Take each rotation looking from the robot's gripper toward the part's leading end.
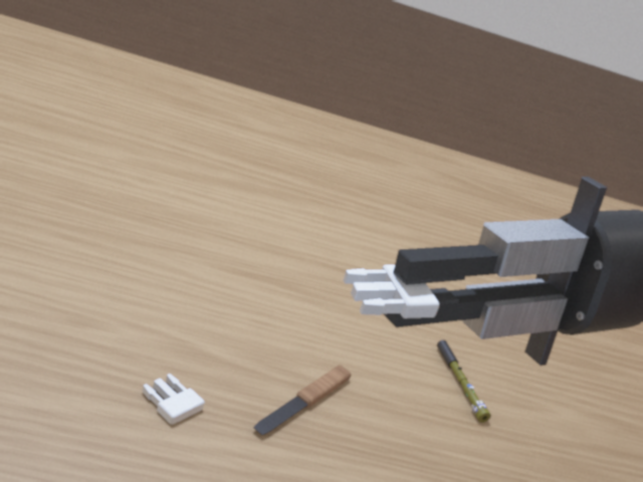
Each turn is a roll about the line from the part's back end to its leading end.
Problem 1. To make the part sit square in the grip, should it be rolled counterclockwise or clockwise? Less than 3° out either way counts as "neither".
Clockwise
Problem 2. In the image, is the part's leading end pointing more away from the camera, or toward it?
Toward
